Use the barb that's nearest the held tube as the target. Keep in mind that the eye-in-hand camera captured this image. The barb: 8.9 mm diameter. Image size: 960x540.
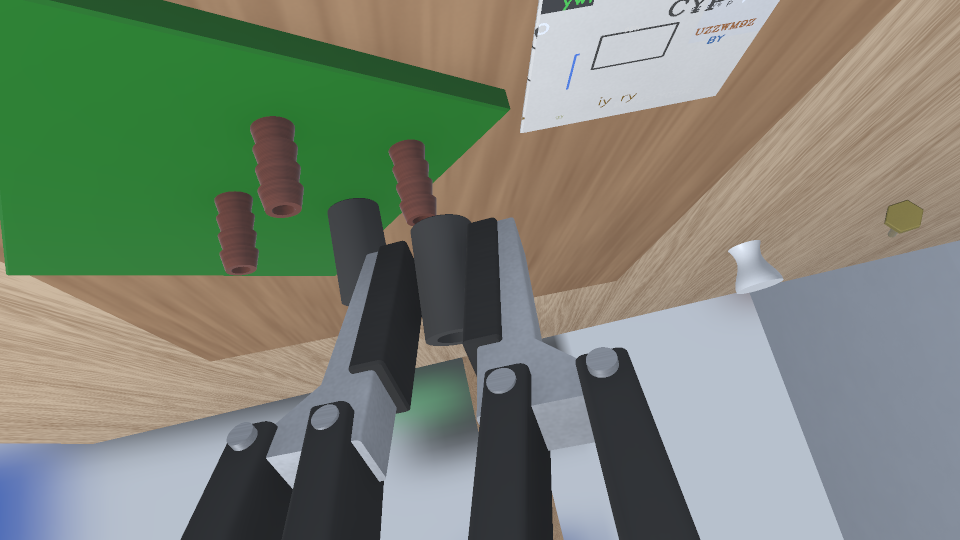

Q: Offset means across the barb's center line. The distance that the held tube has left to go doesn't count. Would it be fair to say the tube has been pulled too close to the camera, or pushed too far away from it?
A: pushed
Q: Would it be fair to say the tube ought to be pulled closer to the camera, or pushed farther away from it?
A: pulled
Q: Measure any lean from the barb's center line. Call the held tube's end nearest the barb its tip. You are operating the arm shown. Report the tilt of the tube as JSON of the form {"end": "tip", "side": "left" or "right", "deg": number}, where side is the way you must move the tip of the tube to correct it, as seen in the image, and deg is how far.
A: {"end": "tip", "side": "left", "deg": 3}
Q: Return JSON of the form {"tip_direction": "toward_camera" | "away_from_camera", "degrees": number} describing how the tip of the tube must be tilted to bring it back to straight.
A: {"tip_direction": "toward_camera", "degrees": 2}
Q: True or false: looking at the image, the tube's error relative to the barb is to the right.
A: True
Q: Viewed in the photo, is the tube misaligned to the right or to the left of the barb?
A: Right
